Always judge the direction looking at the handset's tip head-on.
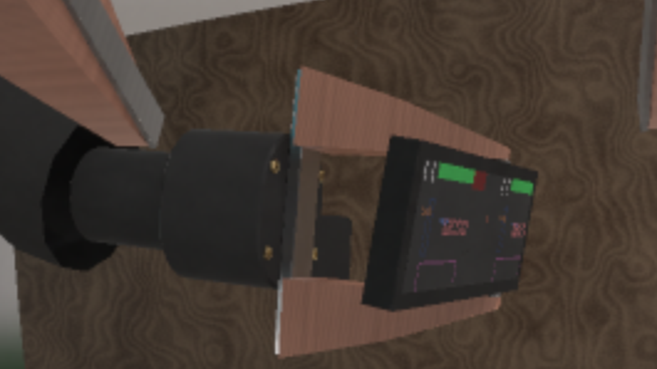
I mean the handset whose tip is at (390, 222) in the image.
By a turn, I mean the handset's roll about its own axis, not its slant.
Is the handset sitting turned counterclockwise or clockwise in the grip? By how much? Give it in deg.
6.8° clockwise
